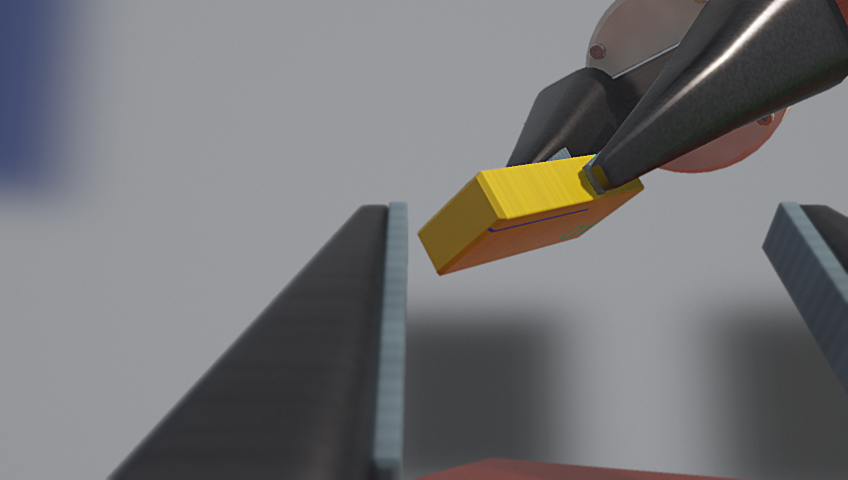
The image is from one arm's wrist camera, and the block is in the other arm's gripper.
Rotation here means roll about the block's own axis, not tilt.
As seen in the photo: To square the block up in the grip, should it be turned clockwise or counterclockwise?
Clockwise
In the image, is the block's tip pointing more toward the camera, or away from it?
Toward
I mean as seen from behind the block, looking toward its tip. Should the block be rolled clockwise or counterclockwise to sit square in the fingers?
Counterclockwise
